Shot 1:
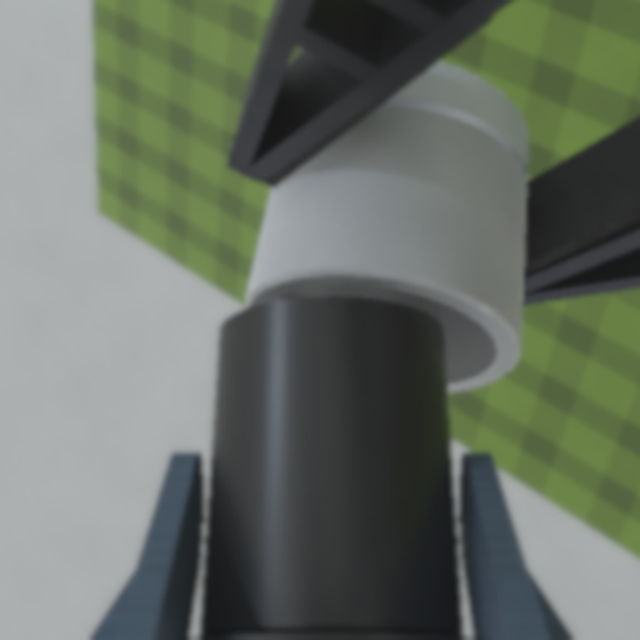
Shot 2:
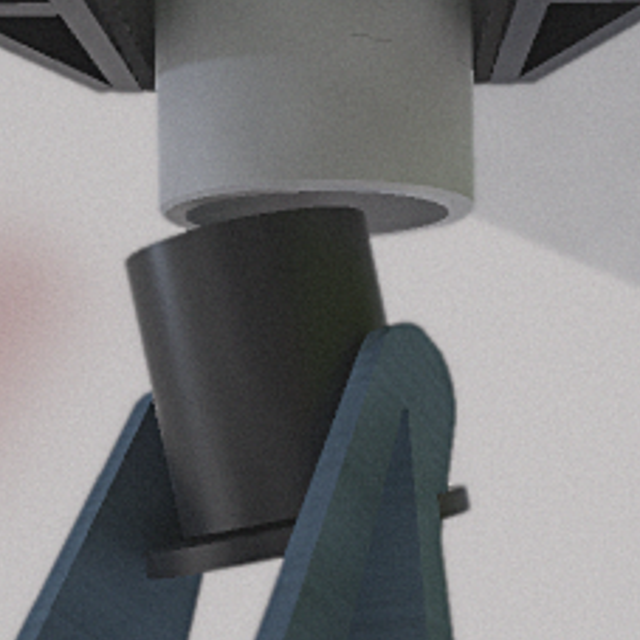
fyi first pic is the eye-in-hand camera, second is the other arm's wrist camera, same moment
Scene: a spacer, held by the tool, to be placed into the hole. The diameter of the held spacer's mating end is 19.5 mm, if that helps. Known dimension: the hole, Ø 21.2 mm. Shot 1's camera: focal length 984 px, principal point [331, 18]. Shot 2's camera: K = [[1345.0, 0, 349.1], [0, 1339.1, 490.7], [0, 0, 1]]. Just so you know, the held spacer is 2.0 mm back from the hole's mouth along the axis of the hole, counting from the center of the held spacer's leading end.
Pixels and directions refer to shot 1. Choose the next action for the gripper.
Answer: Swing the spacer's tail end 9° left and 6° closer to the camera, pivoting on its leading end. Shift the spacer 4.2 mm right and 4.1 mm farther from the camera. Then slide it straight in.
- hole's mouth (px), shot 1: [379, 339]
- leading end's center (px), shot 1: [331, 334]
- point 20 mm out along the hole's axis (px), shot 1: [345, 585]
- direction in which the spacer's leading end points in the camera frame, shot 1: [0.00, -0.82, 0.57]
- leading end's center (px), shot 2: [245, 240]
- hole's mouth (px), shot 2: [317, 216]
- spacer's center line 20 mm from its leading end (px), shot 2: [297, 484]
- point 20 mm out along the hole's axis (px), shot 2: [322, 463]
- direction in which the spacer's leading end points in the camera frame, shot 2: [-0.21, -0.98, -0.02]
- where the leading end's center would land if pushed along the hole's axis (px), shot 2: [244, 215]
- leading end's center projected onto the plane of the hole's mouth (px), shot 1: [335, 312]
